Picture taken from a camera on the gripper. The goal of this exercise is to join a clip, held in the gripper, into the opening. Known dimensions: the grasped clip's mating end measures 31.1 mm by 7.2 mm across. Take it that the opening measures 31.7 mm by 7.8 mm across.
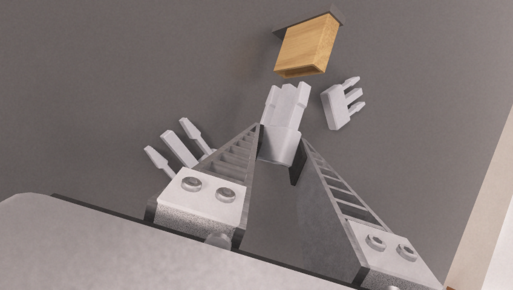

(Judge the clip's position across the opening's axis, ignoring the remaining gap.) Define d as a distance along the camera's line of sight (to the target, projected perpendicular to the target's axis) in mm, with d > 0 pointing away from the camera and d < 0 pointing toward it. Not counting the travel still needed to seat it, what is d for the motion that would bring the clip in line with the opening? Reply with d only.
4.5
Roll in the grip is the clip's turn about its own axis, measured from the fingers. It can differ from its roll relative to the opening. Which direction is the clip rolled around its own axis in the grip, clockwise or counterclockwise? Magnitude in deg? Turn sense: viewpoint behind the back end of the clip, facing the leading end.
clockwise, 32°
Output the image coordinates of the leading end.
(290, 86)
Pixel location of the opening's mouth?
(297, 72)
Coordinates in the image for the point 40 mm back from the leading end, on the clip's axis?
(270, 149)
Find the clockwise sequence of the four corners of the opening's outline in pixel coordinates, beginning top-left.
(276, 71), (312, 65), (321, 72), (284, 77)
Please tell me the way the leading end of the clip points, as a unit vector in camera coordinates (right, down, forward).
[0.31, -0.95, 0.09]
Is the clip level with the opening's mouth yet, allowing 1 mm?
no
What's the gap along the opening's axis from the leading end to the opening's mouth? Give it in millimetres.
11.5 mm
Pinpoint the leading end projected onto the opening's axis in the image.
(291, 89)
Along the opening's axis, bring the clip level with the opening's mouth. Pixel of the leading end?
(296, 68)
